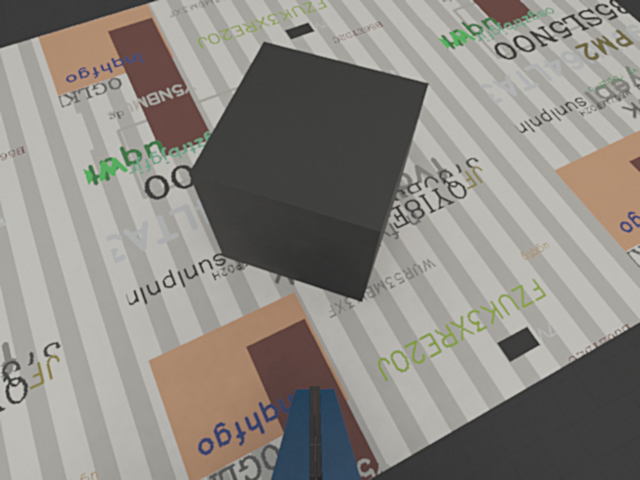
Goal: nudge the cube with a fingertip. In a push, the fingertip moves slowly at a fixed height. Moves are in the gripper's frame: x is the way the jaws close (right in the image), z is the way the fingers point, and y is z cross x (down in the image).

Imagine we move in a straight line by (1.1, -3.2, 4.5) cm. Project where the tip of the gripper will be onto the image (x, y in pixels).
(347, 220)

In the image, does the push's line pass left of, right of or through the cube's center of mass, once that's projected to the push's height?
Right of it

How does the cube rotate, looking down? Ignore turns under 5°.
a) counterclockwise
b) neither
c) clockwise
a
